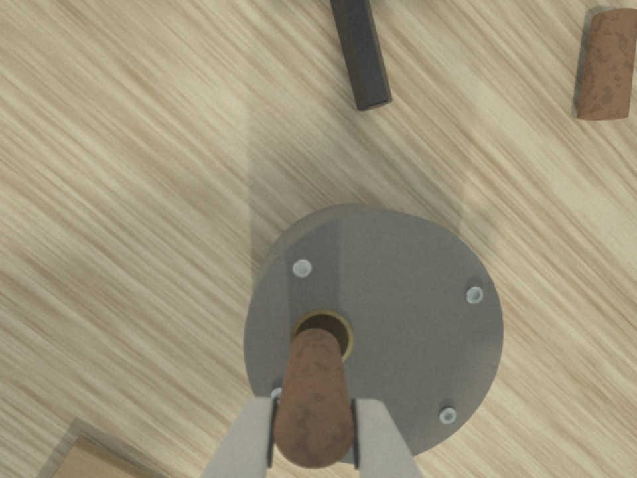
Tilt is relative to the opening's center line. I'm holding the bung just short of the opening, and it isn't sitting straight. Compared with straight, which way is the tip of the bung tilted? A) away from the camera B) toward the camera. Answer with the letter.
B

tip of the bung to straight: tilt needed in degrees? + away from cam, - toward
+2°

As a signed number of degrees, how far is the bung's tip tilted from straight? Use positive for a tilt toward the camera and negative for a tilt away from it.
+2°

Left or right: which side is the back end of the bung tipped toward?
Left

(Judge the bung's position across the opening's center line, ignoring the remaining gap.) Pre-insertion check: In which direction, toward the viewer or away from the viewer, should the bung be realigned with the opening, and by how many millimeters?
Toward the viewer, 1.9 mm

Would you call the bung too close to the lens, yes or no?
No

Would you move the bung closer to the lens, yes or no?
Yes

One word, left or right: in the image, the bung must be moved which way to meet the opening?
right

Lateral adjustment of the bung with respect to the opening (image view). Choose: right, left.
Right
